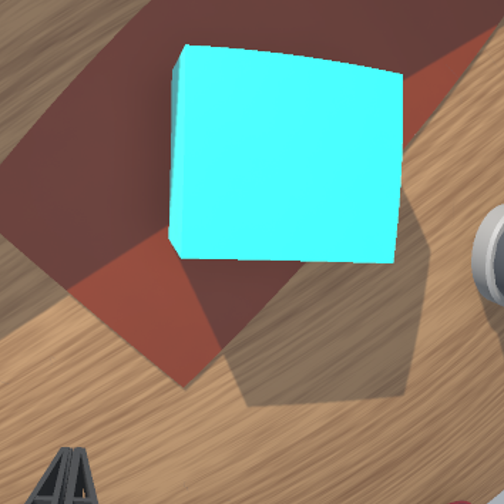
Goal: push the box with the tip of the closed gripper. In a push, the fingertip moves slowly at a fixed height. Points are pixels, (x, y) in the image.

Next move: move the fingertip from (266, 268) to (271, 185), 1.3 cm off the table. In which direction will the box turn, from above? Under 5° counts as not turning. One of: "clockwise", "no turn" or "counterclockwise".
no turn
